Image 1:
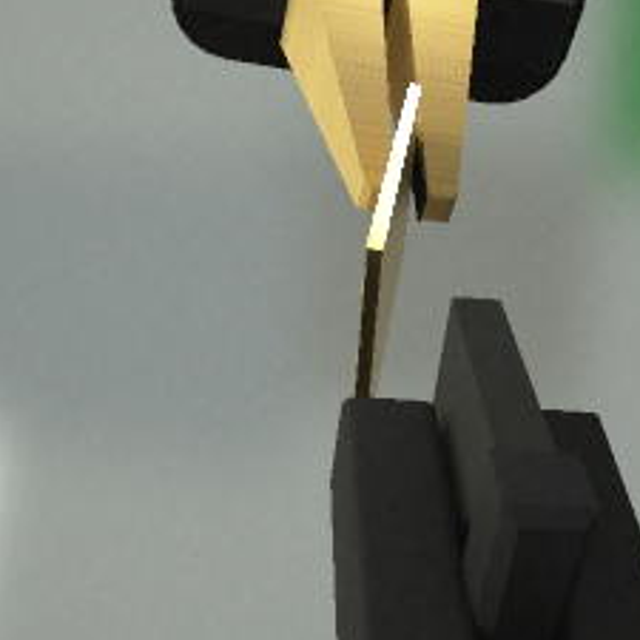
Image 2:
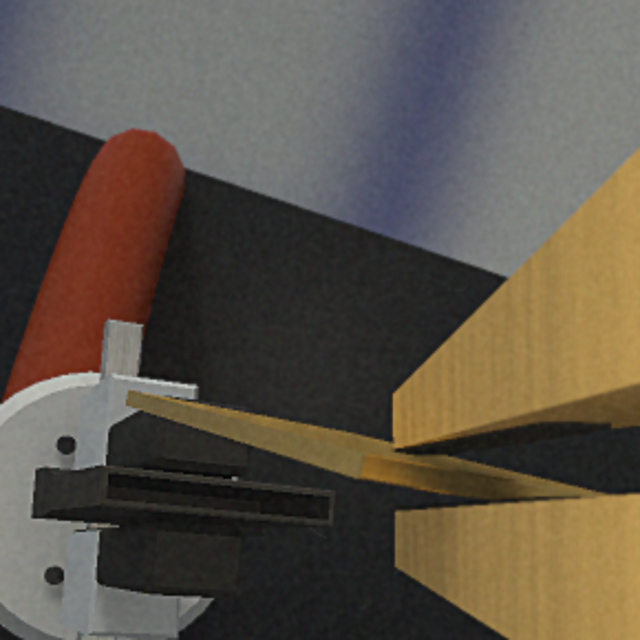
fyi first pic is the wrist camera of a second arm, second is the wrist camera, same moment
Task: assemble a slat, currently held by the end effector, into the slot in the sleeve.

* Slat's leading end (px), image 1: (364, 358)
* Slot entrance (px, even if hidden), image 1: (451, 422)
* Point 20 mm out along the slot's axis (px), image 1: (434, 350)
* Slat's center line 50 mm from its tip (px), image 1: (393, 229)
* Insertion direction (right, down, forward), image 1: [-0.02, 0.48, -0.87]
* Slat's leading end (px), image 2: (242, 419)
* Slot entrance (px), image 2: (224, 497)
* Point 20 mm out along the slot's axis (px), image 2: (268, 493)
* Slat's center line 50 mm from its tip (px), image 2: (377, 455)
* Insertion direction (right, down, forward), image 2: [-0.53, 0.02, 0.85]
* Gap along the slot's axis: 12.2 mm
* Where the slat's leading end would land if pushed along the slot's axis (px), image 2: (217, 425)
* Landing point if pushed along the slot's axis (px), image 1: (370, 403)

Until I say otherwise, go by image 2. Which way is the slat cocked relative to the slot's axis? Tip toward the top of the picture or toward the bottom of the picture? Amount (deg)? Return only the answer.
Up, 10°

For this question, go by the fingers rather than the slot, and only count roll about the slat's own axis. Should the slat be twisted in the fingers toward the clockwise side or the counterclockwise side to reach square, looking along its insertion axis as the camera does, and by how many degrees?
the counterclockwise side, 8 degrees

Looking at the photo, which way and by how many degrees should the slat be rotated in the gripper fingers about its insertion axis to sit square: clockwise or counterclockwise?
counterclockwise, 8°

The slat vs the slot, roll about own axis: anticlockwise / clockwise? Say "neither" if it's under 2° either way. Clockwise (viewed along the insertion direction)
Clockwise

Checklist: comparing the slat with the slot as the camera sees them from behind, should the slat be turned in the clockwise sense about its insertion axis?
No

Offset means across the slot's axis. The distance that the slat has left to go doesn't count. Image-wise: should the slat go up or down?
Down

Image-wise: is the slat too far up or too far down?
Too far up

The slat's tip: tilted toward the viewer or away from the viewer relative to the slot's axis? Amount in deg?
Away, 3°
